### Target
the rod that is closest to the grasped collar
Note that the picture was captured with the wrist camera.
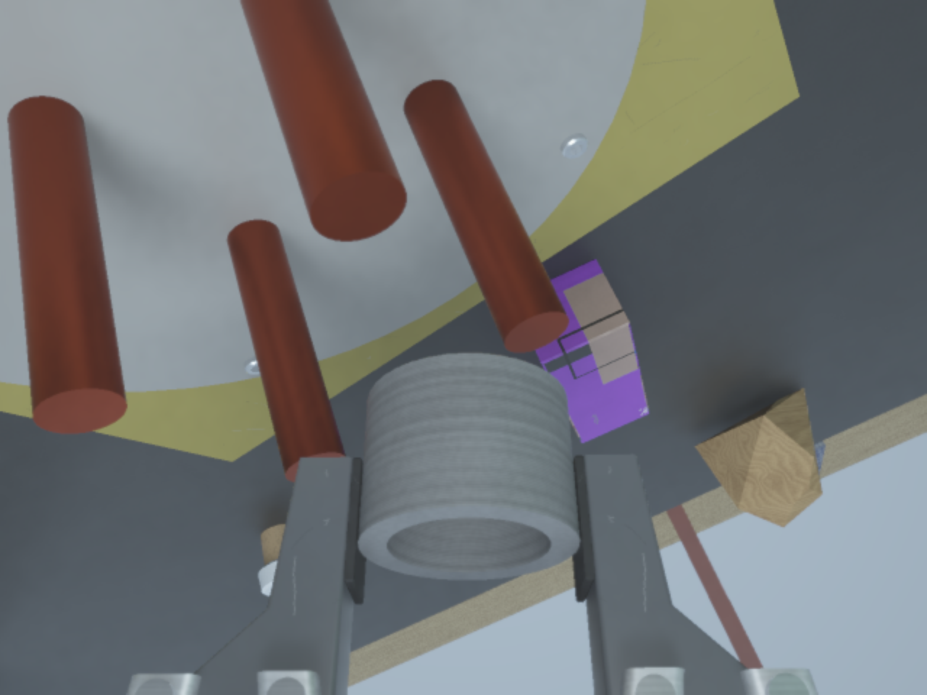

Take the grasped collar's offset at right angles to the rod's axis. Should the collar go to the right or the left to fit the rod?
It should go to the right.

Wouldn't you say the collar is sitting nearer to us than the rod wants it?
Yes

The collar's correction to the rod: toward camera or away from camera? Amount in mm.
Away from camera, 3.3 mm.

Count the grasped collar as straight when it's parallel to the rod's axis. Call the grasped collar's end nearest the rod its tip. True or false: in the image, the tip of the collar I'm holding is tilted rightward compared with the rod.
True

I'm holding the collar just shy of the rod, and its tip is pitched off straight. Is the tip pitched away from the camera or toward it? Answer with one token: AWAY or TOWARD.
AWAY

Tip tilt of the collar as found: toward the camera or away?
As found, the tip is tilted 7° away from the camera.

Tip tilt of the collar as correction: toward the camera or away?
As correction, the tip should be tilted 7° toward the camera.
